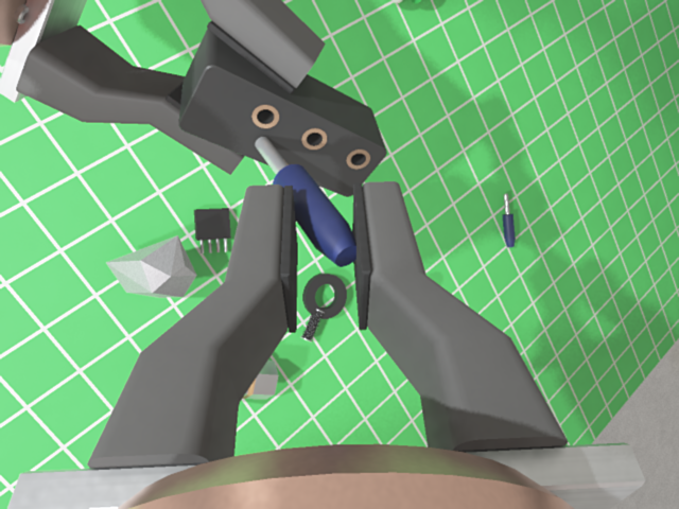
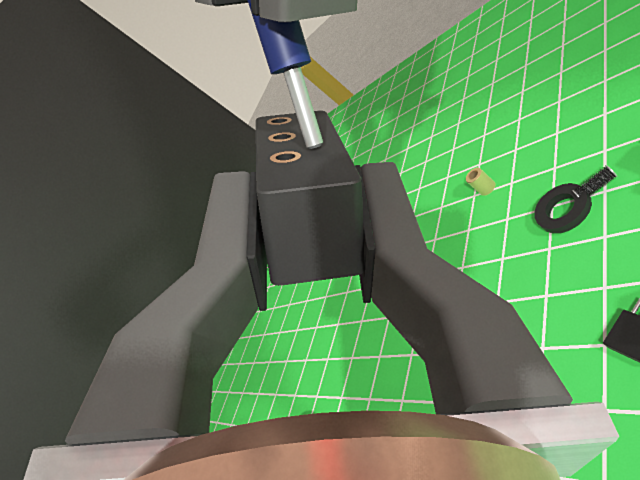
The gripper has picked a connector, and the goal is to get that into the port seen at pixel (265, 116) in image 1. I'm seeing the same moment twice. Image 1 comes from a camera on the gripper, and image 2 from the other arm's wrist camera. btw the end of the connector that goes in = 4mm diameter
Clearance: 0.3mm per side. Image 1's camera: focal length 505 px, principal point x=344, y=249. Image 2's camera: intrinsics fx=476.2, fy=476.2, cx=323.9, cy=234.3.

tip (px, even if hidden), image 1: x=261, y=141
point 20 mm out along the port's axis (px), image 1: x=270, y=164
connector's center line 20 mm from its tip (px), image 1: x=293, y=184
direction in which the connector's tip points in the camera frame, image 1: [-0.49, -0.65, 0.58]
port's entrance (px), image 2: x=285, y=156
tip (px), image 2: x=315, y=147
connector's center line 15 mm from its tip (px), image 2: x=295, y=81
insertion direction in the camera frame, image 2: [0.07, 0.87, 0.49]
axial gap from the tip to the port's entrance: 0.6 mm
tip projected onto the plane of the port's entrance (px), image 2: x=315, y=150
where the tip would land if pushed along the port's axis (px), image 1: x=261, y=140

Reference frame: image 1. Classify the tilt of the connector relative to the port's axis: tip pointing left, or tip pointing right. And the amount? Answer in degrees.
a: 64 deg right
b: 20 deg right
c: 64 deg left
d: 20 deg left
d

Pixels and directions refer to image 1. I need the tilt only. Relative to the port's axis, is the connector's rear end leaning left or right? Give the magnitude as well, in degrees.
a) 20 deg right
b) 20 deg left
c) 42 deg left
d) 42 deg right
a

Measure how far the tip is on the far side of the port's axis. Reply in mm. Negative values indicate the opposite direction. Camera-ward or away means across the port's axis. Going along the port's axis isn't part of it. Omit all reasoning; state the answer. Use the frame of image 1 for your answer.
7.3

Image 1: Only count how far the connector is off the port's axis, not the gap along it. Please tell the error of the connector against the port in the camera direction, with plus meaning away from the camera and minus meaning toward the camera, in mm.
+7.3 mm
